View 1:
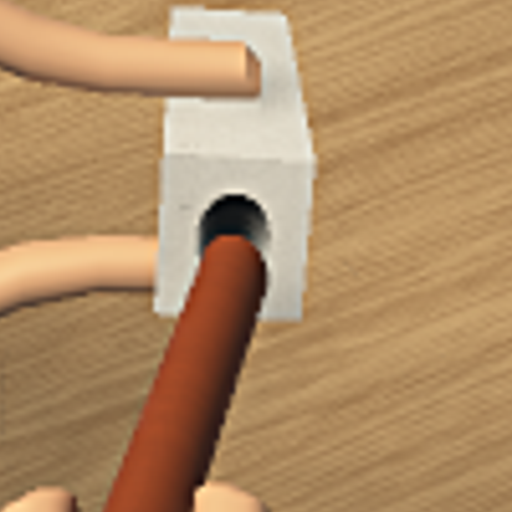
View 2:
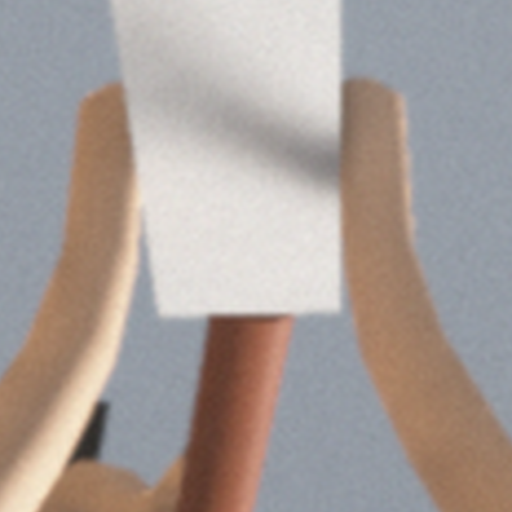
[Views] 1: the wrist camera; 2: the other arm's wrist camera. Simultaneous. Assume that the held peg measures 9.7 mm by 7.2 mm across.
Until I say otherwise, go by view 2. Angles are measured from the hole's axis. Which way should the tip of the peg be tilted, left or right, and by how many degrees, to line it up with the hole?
Left, 11 degrees
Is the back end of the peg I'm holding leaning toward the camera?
Yes.
